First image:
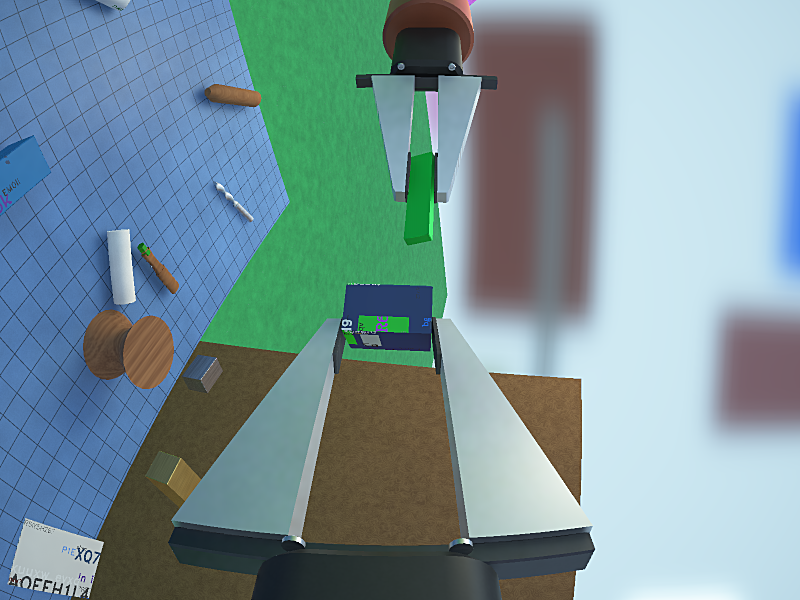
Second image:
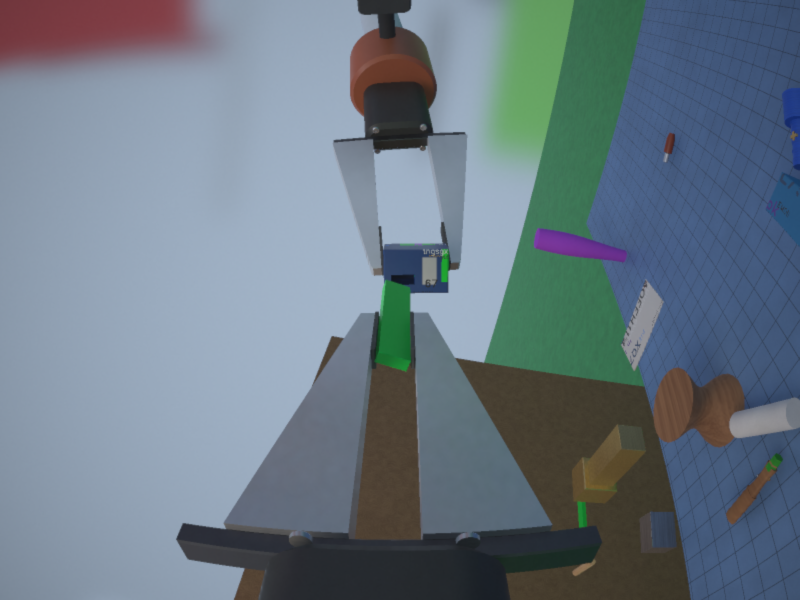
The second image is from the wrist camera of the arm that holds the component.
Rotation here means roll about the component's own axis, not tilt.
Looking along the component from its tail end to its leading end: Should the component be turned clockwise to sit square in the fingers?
No
